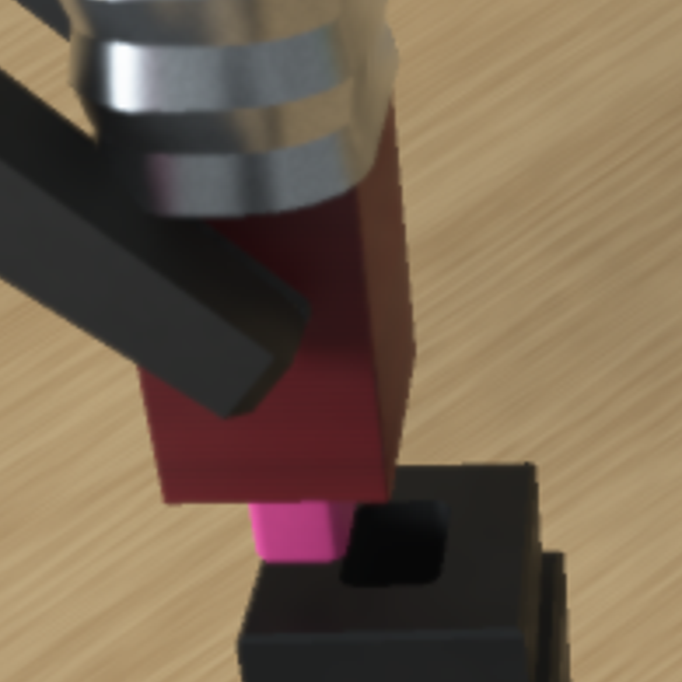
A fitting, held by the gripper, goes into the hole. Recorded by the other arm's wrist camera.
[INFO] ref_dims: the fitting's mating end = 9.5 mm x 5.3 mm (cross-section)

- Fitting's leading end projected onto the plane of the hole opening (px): (317, 561)
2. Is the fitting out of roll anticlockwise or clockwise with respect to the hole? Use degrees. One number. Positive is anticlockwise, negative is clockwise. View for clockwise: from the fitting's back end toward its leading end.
0
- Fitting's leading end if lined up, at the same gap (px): (391, 498)
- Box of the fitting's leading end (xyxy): [257, 477, 360, 561]
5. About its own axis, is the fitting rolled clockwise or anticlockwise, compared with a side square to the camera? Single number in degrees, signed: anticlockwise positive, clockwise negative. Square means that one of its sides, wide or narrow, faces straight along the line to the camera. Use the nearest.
-12
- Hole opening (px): (396, 542)
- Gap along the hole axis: 3.1 mm
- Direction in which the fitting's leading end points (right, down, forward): [0.02, 0.79, 0.61]
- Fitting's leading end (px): (310, 518)
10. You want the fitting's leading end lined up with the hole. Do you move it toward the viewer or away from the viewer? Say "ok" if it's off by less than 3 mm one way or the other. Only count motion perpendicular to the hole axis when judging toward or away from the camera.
ok
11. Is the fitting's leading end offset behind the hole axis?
No
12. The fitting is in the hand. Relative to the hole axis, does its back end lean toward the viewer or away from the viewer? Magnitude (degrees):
Toward, 4 degrees
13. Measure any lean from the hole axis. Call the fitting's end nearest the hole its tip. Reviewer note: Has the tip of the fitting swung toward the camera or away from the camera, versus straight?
The tip has swung 4° away from the camera.
